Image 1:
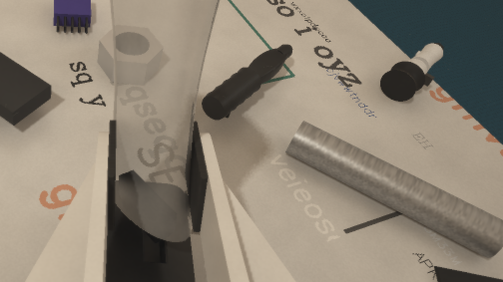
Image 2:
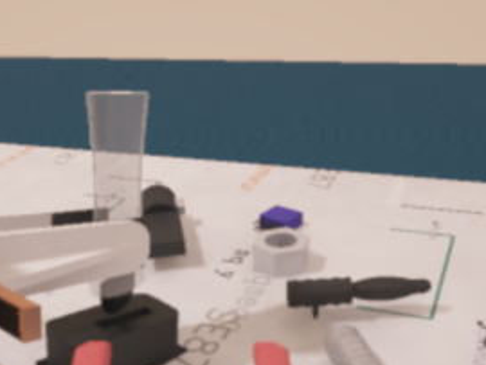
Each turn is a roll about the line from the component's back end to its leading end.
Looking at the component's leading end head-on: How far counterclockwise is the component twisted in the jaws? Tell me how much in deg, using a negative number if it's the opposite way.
-32
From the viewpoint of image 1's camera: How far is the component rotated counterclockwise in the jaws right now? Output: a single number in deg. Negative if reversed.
32
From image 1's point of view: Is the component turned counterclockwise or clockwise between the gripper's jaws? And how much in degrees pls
counterclockwise, 32°
